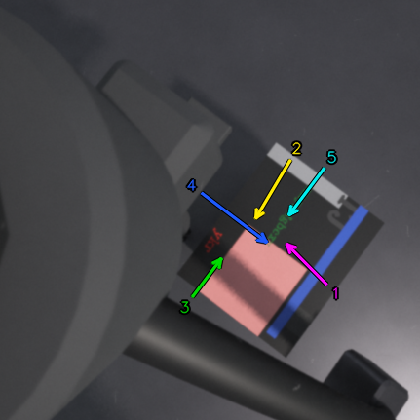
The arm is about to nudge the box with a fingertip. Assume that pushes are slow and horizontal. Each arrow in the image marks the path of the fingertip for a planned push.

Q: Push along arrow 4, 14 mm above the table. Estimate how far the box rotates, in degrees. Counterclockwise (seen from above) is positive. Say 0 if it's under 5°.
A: 0
